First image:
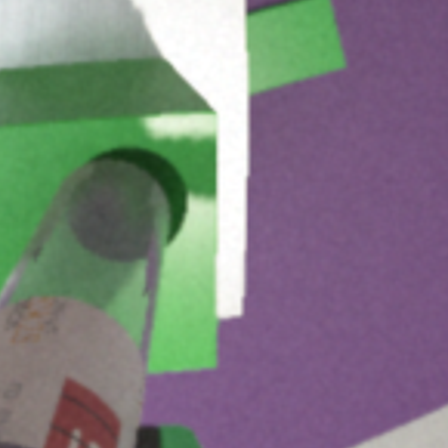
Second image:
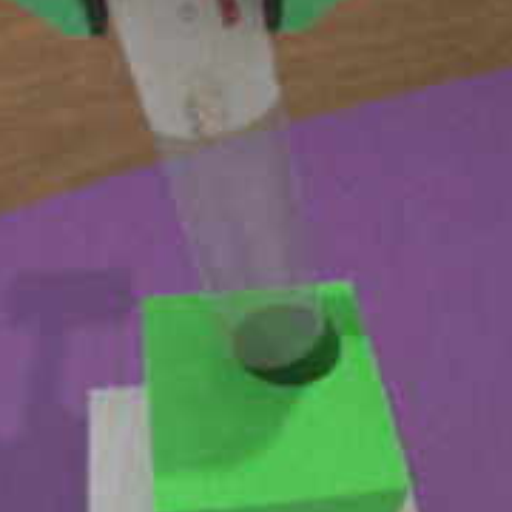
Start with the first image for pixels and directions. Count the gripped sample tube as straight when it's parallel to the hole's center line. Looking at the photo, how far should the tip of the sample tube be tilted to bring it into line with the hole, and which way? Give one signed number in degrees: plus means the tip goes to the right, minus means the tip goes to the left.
-11.5°

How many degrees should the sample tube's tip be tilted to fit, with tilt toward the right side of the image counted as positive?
-11.5°

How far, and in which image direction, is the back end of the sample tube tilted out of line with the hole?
11.5° to the left

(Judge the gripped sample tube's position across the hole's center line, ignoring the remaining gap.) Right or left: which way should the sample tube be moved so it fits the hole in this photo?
right

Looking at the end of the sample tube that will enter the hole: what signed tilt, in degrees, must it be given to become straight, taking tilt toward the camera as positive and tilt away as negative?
4.0°

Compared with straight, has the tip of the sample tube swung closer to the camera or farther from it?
farther
